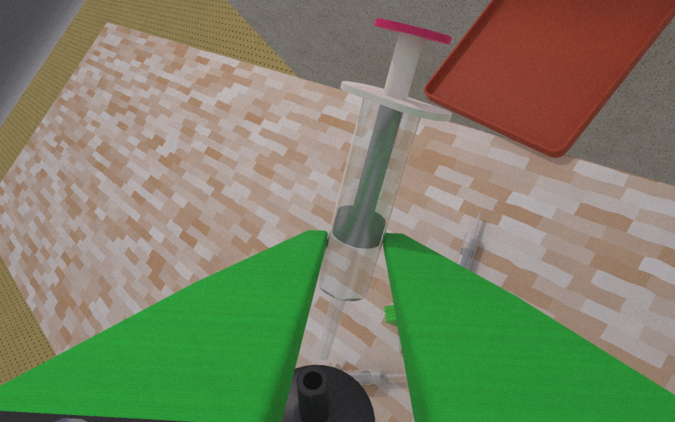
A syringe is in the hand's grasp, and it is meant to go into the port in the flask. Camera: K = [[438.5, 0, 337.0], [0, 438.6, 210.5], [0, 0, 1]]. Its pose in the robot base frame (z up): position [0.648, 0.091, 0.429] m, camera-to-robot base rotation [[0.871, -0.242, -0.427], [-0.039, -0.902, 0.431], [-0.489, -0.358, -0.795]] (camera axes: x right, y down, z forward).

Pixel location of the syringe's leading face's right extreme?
(328, 356)
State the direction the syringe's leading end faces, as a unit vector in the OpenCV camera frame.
[-0.23, 0.90, 0.37]
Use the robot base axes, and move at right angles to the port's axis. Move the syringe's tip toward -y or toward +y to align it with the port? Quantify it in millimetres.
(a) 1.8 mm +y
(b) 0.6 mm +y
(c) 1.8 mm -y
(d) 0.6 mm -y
c
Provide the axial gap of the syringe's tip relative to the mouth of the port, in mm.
10.5
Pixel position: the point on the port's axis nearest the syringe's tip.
(311, 362)
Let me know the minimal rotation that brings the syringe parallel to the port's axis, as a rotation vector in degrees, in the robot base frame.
[18, -13, -5]
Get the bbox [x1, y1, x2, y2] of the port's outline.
[302, 371, 322, 389]
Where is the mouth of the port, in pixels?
(312, 380)
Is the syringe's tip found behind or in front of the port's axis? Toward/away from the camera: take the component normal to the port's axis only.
Behind
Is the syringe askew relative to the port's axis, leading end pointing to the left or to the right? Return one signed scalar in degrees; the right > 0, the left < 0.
-14
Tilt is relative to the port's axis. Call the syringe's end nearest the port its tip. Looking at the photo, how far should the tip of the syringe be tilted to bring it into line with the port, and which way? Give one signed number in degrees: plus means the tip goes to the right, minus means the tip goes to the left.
14°
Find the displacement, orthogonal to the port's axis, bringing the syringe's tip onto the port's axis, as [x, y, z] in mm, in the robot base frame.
[-2.5, -1.8, 2.4]
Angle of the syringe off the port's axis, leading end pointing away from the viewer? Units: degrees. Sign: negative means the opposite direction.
-18
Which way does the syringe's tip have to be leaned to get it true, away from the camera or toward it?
Away
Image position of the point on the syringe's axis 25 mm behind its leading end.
(342, 284)
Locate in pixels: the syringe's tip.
(323, 355)
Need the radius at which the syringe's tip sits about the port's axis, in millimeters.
3.9
